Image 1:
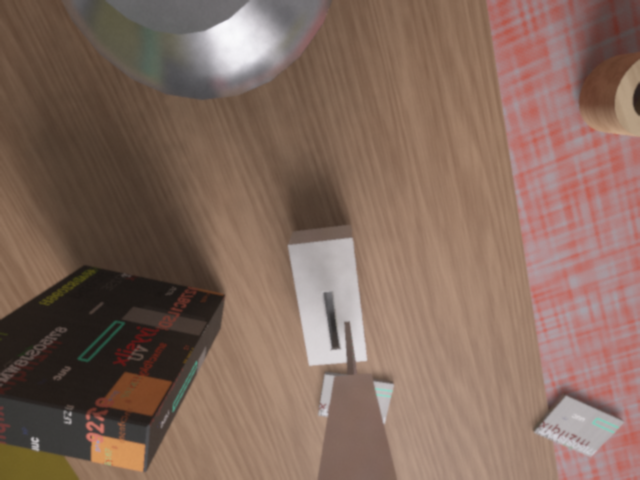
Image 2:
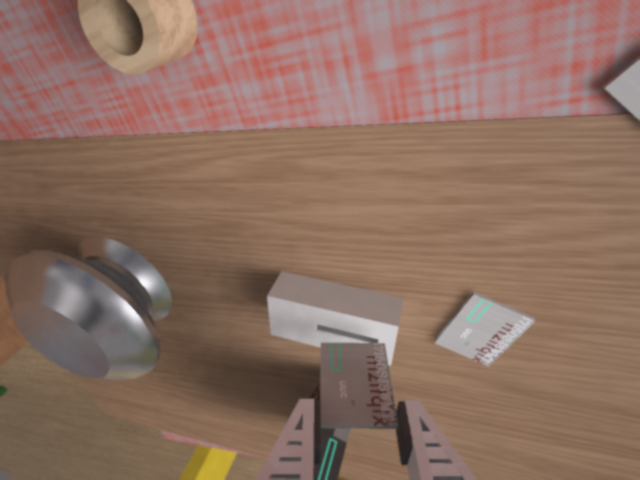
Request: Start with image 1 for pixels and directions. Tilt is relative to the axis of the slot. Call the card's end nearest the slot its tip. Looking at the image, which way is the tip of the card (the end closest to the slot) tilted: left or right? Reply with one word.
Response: left
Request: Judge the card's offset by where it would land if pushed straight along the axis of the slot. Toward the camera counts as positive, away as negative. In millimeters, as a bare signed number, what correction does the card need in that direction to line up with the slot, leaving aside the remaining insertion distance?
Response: 3.7
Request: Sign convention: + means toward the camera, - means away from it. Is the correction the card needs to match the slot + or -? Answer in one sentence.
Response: The correction is +.
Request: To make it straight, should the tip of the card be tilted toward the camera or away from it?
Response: The tip should be tilted 16.8° away from the camera.
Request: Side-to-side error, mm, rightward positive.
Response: 7.1 mm
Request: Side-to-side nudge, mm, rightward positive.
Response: -7.1 mm
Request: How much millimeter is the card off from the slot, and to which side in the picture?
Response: 7.1 mm to the right
